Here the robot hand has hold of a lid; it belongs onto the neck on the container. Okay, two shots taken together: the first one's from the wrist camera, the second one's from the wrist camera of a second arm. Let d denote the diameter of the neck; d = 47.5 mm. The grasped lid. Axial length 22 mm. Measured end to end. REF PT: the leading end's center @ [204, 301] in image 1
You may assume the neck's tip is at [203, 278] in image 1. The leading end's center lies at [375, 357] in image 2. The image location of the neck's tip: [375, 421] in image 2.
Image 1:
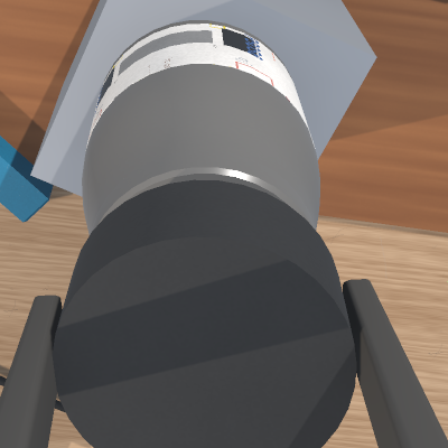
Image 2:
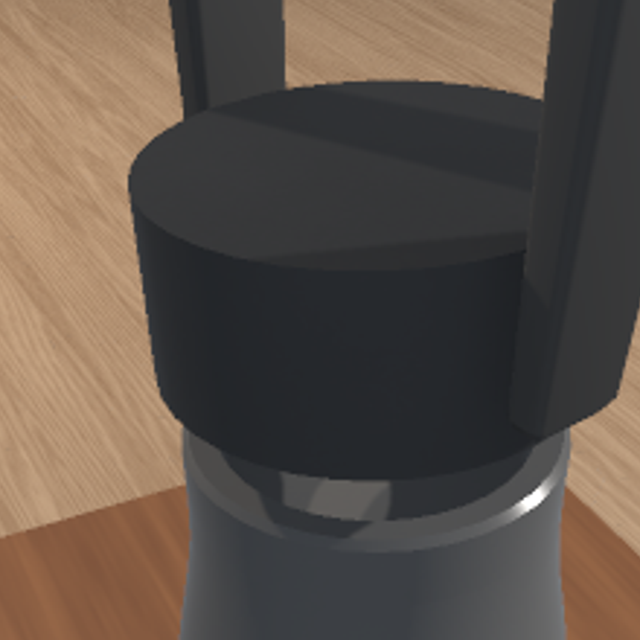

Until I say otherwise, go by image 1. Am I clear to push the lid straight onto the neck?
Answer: Yes. It's lined up and straight, so guide it straight on.
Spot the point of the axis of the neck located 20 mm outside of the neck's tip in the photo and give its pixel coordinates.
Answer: [205, 334]
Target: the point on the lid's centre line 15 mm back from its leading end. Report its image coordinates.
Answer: [203, 346]
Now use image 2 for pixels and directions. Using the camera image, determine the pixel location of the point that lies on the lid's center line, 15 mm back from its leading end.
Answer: [375, 230]
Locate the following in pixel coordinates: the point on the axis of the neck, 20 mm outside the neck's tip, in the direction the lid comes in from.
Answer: [377, 266]
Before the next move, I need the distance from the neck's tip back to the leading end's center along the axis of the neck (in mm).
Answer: 9
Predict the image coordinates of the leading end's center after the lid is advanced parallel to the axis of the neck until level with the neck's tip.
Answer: [374, 421]
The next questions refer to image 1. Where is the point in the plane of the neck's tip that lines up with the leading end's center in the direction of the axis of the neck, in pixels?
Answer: [203, 278]
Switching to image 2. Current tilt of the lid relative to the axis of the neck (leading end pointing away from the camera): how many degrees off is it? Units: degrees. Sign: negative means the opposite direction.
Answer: -2
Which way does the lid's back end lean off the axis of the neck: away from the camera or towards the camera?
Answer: Away
